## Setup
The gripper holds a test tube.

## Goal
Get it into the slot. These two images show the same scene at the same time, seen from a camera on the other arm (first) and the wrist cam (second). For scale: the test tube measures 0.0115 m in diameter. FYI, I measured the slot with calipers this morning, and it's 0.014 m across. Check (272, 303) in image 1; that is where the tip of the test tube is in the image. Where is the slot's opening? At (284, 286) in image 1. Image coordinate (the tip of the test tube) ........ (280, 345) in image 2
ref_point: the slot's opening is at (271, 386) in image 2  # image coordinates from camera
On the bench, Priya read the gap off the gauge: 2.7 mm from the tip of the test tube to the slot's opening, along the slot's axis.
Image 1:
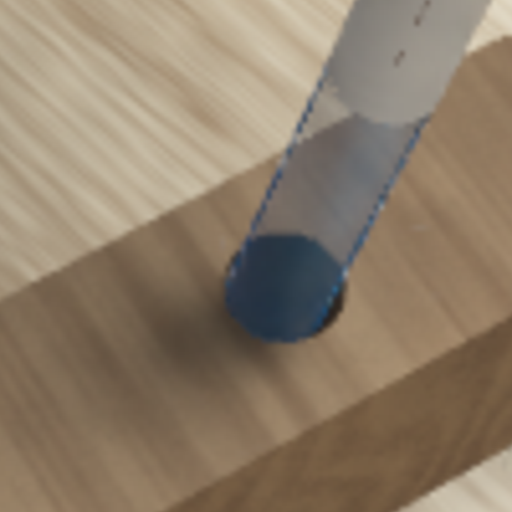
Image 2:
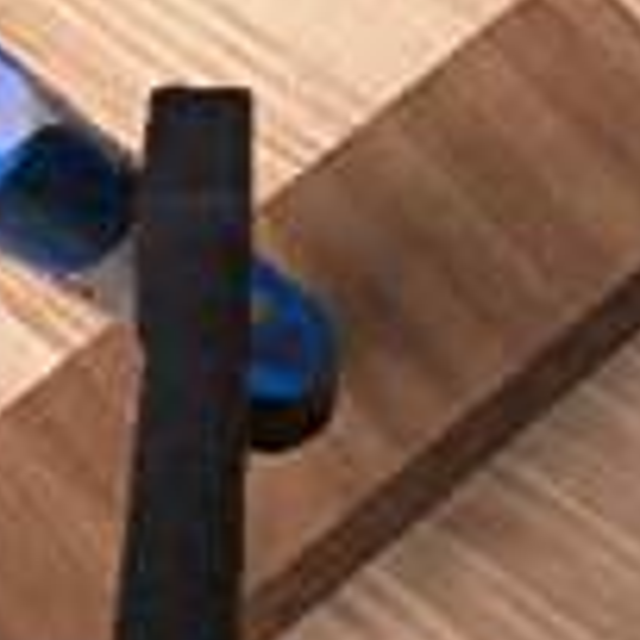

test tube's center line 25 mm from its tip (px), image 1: (331, 183)
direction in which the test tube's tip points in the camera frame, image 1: [-0.18, 0.56, 0.81]
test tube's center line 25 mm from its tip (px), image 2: (216, 301)
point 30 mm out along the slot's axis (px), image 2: (251, 311)
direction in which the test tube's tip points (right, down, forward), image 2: [0.22, 0.26, 0.94]
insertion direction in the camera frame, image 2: [0.05, 0.34, 0.94]
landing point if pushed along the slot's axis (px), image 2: (281, 351)
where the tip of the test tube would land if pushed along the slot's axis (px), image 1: (271, 314)

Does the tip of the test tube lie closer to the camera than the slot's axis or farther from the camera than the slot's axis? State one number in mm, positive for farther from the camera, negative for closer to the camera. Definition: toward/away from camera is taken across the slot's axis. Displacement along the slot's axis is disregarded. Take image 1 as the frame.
-4

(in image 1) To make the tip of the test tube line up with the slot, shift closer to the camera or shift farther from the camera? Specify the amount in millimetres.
4 mm farther

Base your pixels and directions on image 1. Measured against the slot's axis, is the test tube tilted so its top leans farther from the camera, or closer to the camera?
farther

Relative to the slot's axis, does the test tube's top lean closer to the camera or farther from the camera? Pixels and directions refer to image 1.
farther

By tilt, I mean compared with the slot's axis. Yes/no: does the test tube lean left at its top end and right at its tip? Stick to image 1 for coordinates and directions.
no

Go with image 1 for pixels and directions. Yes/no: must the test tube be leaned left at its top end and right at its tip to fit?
yes

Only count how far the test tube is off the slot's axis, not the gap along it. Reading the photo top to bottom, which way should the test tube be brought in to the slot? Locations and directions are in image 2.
Toward the bottom

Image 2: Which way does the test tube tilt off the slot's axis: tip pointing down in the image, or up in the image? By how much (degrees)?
5 degrees up

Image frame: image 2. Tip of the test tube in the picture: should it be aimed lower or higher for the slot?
lower
